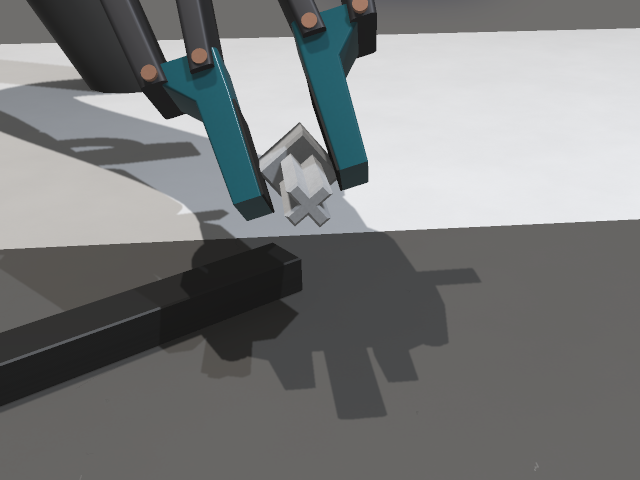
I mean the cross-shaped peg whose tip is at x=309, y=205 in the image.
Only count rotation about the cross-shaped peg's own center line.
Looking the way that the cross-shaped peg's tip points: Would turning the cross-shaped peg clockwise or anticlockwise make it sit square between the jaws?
Anticlockwise
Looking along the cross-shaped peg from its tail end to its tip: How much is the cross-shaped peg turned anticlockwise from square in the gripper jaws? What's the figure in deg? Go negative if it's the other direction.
-24
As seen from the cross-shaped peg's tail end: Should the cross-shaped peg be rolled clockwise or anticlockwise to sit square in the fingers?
Anticlockwise
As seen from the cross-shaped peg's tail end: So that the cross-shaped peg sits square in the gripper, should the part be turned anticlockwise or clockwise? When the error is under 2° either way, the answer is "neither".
Anticlockwise
